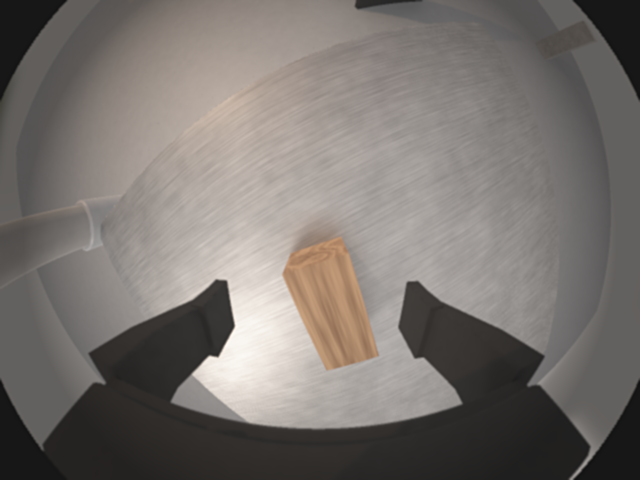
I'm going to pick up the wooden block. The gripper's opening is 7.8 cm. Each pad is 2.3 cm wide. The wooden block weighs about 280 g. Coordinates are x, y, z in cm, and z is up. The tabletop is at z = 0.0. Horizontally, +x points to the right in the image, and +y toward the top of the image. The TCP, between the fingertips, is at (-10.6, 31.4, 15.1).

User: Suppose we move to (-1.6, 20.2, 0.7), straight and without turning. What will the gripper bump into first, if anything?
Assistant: The wooden block

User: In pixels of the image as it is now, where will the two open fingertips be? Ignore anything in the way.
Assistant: (358, 322) and (414, 318)

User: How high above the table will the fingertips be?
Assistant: 0.7 cm
